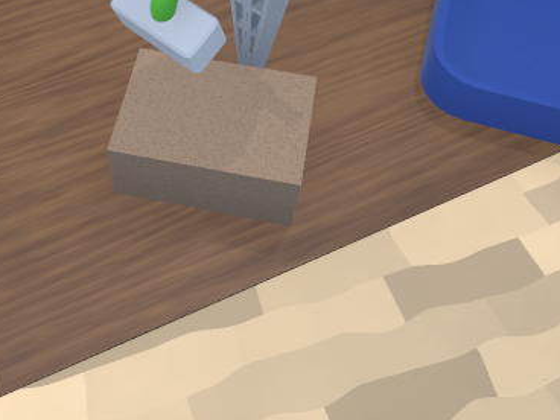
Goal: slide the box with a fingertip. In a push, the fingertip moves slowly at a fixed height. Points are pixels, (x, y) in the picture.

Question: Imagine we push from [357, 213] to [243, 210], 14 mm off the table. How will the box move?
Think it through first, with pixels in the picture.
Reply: In the picture, it goes mostly left.
The center of mass is at [214, 135]. Projected to the push's height, it's at [213, 145].
The push's line passes below the center of mass.
Pushing left, below the center of mass, turns it clockwise.
Answer: It slides, and turns clockwise by about 25° (seen from above).
